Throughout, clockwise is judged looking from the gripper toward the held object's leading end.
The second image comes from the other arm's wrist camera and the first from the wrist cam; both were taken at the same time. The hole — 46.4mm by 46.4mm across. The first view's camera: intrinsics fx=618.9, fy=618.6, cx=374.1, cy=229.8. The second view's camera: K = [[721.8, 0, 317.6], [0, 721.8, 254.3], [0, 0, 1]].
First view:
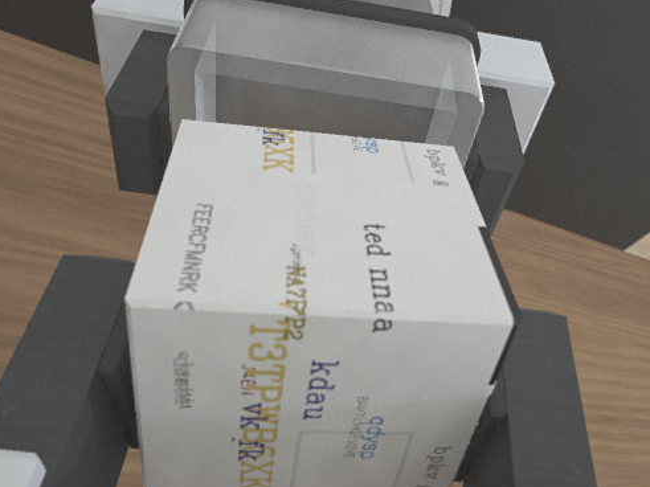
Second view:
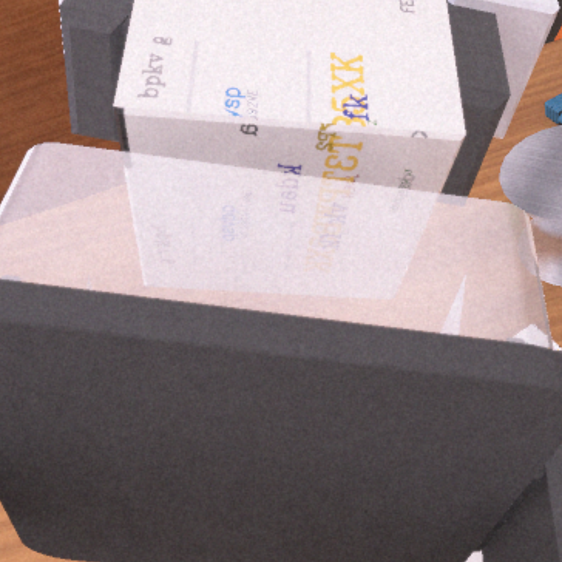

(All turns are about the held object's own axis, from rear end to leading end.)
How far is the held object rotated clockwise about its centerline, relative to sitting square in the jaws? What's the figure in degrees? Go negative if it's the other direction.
1.4
